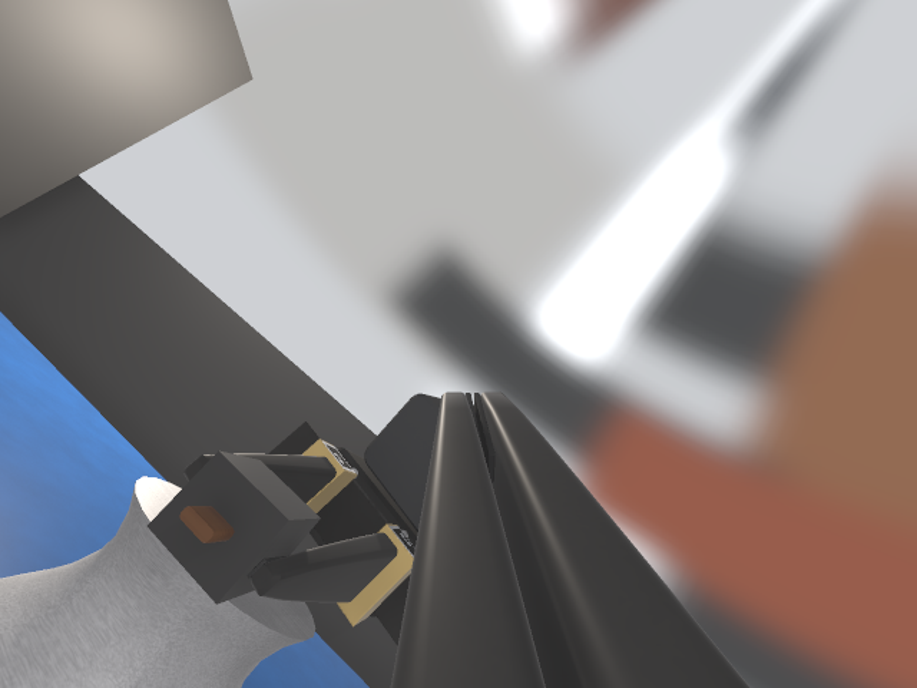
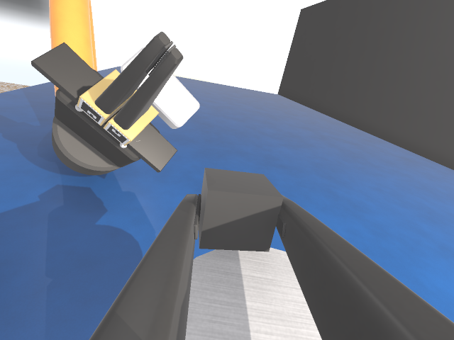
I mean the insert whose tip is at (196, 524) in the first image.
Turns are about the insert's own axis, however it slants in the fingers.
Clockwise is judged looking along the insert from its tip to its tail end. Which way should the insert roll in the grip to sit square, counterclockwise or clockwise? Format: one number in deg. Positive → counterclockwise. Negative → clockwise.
-8
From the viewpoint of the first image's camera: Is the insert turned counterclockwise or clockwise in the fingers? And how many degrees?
8 degrees counterclockwise
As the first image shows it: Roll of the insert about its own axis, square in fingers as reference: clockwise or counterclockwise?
Counterclockwise
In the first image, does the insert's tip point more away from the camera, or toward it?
Toward
